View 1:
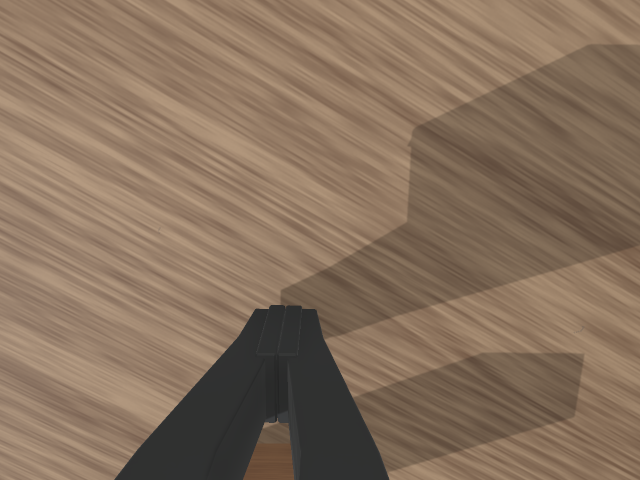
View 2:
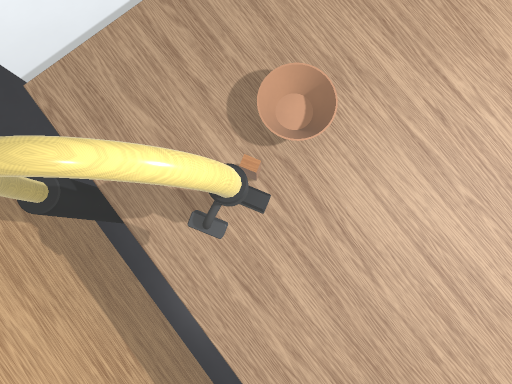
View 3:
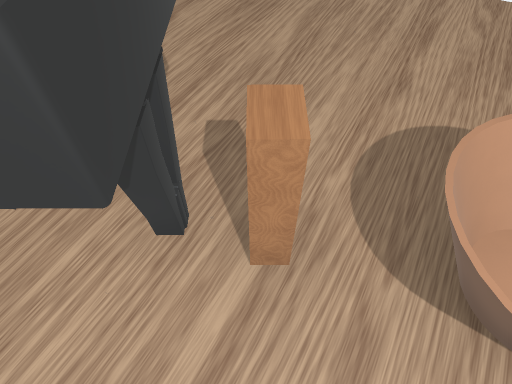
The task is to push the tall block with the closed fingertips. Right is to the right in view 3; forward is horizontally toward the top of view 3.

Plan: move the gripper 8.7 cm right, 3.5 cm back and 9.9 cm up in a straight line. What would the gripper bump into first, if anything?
The tall block
